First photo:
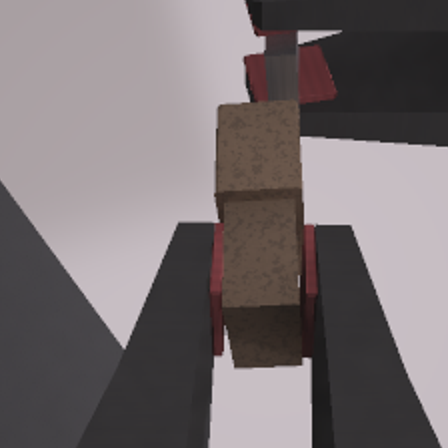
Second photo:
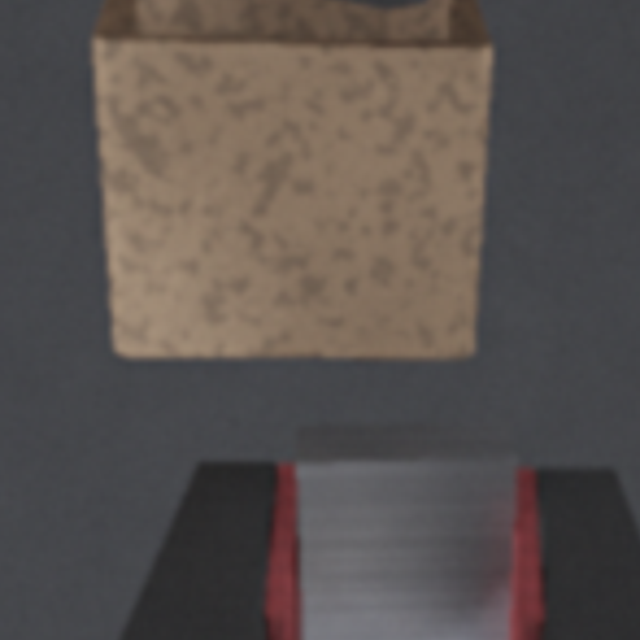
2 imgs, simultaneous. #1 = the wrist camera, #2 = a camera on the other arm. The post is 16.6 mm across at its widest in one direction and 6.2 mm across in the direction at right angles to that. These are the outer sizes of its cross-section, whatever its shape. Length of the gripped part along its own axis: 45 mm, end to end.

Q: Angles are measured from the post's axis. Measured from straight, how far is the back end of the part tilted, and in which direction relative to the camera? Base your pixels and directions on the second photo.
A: 2°, toward the camera
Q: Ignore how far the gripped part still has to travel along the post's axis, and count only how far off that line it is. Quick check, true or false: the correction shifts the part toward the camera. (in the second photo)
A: True
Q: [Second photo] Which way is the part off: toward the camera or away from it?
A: Away from the camera, 4.5 mm.
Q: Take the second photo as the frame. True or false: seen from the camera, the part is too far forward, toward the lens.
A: False
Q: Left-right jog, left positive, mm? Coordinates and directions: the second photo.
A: -8.2 mm
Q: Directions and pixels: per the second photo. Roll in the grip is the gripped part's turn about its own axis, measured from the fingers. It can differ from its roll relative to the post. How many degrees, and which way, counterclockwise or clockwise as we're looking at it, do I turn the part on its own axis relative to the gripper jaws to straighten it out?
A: 5 degrees clockwise
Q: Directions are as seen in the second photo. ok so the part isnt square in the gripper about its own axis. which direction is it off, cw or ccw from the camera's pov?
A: ccw
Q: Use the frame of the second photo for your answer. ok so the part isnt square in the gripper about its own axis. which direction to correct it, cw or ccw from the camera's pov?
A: cw
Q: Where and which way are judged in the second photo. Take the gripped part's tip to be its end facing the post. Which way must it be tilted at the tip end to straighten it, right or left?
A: right
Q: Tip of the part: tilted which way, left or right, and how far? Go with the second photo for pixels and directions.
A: 2° to the left
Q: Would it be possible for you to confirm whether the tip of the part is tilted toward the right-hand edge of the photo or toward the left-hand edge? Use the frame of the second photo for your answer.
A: It is tilted toward the left-hand edge.
